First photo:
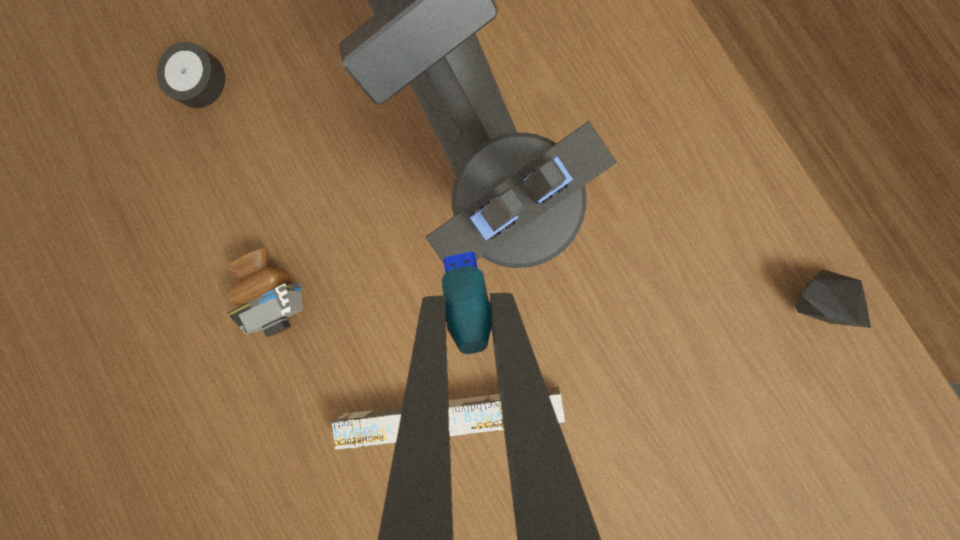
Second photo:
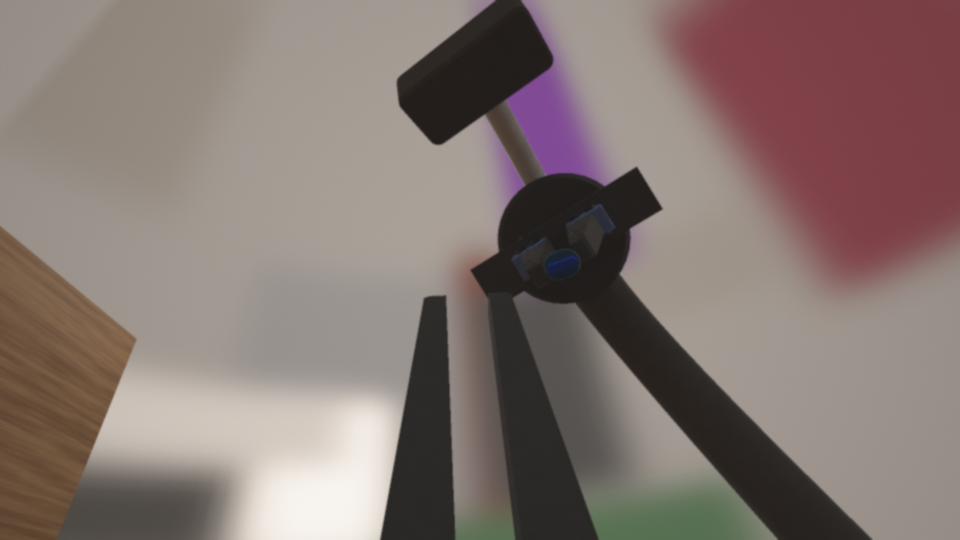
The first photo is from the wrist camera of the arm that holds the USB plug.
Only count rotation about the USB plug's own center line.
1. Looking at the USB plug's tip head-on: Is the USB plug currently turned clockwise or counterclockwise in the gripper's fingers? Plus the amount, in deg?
Clockwise, 10.5°
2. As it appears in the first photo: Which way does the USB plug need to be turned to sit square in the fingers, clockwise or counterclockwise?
Clockwise
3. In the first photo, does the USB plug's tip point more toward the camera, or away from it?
Away
